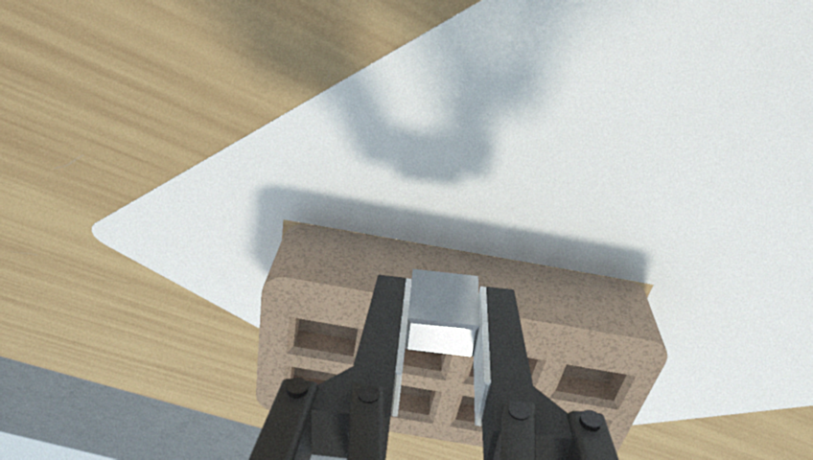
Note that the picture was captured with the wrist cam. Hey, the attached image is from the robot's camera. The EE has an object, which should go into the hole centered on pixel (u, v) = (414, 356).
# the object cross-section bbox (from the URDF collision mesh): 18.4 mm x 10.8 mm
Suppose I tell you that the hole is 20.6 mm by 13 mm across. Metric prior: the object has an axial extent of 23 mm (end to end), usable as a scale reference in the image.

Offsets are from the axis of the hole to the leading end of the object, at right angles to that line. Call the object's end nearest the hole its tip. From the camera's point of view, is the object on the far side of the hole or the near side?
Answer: The near side
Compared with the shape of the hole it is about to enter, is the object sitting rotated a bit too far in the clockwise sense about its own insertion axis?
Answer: No
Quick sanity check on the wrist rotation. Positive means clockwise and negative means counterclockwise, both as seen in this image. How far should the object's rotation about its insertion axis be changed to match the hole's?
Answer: 5°
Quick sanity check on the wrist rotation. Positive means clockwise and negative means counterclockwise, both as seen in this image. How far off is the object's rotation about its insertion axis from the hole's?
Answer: -5°
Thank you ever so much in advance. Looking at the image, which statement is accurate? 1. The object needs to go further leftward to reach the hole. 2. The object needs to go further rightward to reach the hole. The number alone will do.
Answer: 1
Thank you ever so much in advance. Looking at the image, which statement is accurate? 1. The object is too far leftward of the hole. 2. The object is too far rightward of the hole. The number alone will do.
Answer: 2
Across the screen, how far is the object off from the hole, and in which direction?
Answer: 7.5 mm to the right
